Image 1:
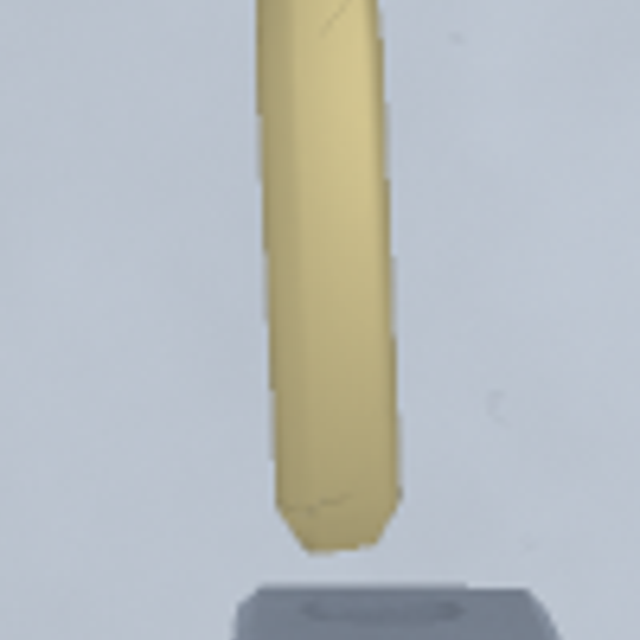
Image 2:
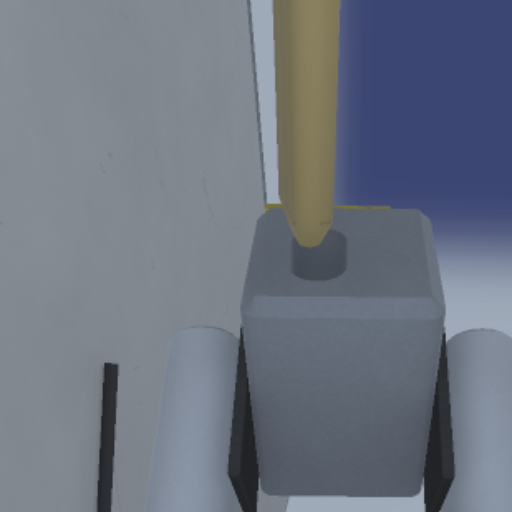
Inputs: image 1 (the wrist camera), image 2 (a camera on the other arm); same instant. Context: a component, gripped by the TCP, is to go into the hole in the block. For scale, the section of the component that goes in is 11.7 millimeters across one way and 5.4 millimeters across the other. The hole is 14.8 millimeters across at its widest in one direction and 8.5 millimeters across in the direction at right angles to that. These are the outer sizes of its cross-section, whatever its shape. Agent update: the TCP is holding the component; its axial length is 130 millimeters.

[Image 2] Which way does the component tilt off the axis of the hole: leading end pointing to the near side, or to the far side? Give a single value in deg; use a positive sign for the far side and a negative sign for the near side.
+3.2
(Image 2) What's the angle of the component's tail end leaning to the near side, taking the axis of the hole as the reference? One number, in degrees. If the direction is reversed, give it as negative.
+3.2
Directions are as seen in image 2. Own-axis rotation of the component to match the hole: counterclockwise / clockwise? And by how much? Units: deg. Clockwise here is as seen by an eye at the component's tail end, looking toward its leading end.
clockwise, 19.6°
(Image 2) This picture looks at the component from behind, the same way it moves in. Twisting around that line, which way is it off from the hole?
Counterclockwise.
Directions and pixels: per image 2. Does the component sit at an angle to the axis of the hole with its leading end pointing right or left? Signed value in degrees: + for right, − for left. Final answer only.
-1.6
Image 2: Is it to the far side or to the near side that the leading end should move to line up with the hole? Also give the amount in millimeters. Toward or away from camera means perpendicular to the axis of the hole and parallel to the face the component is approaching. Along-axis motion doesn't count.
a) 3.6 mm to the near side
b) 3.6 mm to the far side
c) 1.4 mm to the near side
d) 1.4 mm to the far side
b
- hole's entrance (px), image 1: [381, 609]
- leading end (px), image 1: [341, 546]
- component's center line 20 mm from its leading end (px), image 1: [331, 325]
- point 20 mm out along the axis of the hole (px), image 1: [384, 387]
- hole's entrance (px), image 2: [318, 253]
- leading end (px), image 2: [305, 233]
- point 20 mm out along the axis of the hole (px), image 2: [316, 115]
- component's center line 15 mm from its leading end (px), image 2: [305, 127]
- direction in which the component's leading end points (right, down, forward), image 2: [-0.03, 0.69, 0.72]
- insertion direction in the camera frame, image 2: [0.00, 0.73, 0.68]
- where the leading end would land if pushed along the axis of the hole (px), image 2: [306, 266]
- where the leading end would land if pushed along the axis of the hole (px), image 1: [340, 604]
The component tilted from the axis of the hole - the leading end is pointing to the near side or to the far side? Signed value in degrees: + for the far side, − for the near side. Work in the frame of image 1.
+1.8
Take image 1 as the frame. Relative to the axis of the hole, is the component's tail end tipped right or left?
left
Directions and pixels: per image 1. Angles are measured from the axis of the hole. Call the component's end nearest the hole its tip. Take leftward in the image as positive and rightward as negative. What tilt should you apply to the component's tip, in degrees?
3.1°
